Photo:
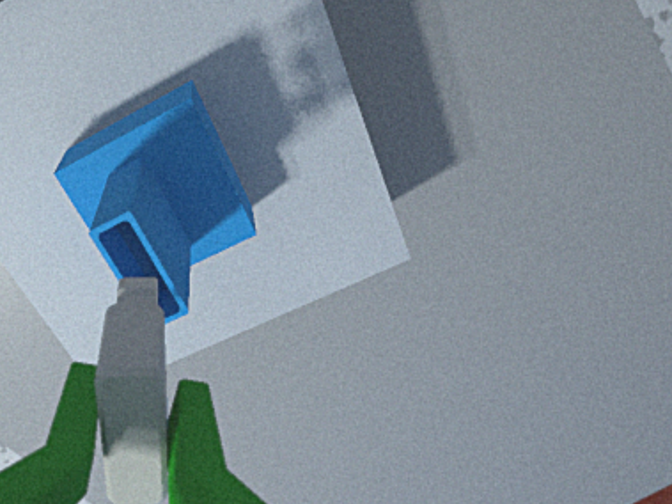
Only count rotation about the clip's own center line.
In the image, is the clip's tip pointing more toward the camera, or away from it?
away

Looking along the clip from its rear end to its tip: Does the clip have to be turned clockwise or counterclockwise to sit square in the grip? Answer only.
clockwise

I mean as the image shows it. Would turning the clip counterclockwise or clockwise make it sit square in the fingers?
clockwise
